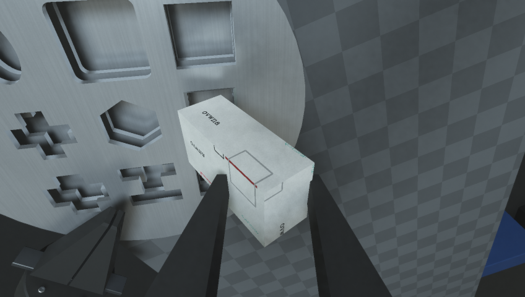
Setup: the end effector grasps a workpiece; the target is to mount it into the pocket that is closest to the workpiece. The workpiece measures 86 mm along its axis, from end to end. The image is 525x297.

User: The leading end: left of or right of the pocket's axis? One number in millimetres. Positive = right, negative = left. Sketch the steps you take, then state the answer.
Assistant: Leading end at (204, 129), pocket at (214, 118)
Gap along the axis ≈ 19.5 mm
Pushed straight in, it lands at (203, 114)
Its miss has a component of 10.0 px left
Scale that way ≈ 1.36 px/mm
Offset = 10.0 / 1.36 = 7.4 mm
Answer: -7.4
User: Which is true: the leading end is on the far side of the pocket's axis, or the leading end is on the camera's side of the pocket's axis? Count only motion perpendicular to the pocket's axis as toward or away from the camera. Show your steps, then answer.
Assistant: Leading end at (204, 129), pocket at (214, 118)
Gap along the axis ≈ 19.5 mm
Pushed straight in, it lands at (203, 114)
Its miss has a component of 4.5 px towards the camera
Scale that way ≈ 1.14 px/mm
Offset = 4.5 / 1.14 = 3.9 mm
Answer: camera's side
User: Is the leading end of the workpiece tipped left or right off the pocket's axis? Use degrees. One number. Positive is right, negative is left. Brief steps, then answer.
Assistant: Leading end at (204, 129)
50 mm back along its center line: (247, 168)
If it were straight, that would be at (206, 180)
The difference has a component of 41.4 px right
At about 1.77 px/mm, that's 41.4 / 1.77 = 23.4 mm
Its tail end leans asin(23.4 / 50) = 28° that way, so its leading end points left
Answer: -28
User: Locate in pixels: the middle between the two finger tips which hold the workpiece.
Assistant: (267, 183)
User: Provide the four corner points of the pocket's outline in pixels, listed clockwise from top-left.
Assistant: (186, 94), (233, 89), (237, 139), (196, 144)
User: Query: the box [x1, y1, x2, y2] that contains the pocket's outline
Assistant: [186, 89, 237, 144]
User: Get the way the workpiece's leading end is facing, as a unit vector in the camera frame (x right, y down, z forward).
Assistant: [-0.62, -0.50, 0.61]
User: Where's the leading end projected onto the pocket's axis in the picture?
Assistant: (215, 133)
